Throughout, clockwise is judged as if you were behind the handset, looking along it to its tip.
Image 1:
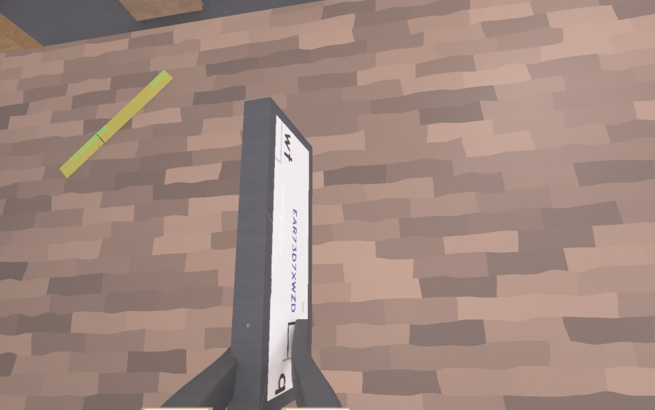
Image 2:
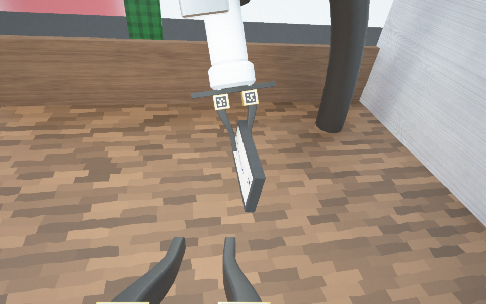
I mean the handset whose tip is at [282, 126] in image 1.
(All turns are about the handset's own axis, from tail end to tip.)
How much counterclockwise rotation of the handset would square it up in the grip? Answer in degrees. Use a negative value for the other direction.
-16.5
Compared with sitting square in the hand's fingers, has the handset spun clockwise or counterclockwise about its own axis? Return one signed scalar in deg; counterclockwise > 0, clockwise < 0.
16.5
